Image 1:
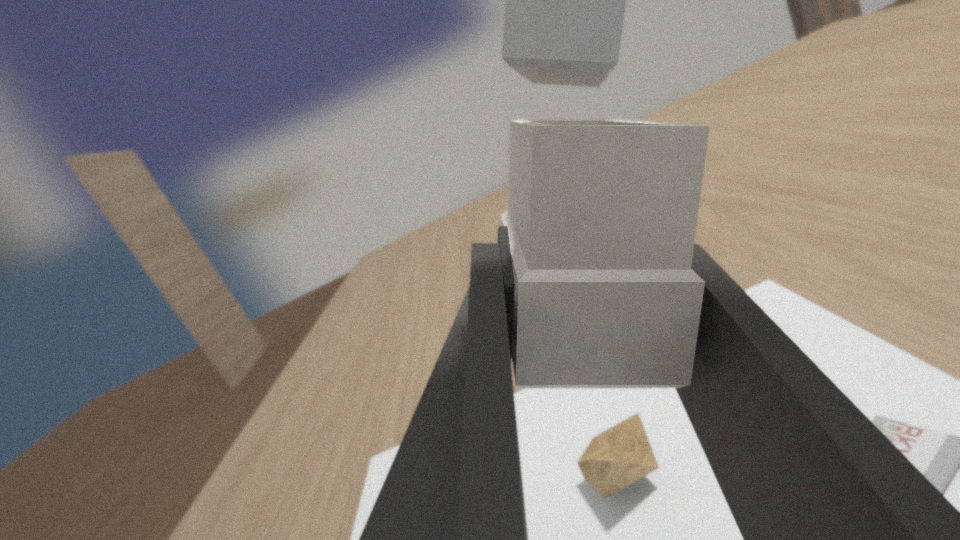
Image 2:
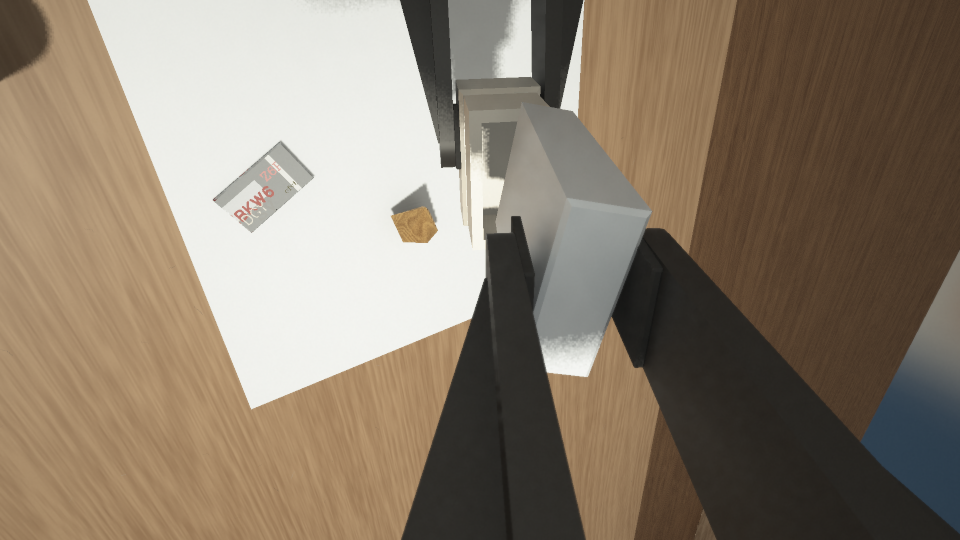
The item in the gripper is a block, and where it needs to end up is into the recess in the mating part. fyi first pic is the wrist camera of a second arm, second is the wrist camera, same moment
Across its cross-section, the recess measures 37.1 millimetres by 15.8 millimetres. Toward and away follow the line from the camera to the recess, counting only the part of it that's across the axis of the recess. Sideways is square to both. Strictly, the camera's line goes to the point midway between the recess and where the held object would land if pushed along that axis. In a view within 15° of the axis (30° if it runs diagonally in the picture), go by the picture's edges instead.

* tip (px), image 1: (562, 78)
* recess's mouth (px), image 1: (585, 122)
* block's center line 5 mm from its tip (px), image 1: (566, 43)
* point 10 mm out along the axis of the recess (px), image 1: (589, 59)
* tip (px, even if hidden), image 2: (531, 168)
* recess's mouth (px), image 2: (508, 183)
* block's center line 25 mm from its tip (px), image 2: (544, 204)
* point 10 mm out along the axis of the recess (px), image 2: (514, 196)
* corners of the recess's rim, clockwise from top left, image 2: (481, 123), (537, 120), (532, 236), (483, 239)
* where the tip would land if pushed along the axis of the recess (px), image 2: (527, 160)
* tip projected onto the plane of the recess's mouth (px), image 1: (560, 123)
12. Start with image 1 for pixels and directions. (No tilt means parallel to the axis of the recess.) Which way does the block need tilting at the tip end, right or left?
Right
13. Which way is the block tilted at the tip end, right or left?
Left
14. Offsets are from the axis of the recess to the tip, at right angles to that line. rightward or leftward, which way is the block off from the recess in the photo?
leftward
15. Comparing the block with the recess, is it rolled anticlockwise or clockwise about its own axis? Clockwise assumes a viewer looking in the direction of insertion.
clockwise
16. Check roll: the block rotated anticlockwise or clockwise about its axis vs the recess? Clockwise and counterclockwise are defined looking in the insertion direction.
clockwise
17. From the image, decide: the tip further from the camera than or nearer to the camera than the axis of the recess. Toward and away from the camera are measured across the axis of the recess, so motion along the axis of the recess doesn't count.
nearer
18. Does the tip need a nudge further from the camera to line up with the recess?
yes
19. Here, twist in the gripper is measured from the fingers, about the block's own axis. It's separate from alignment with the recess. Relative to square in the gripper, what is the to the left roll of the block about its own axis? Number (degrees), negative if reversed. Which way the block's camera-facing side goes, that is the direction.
11
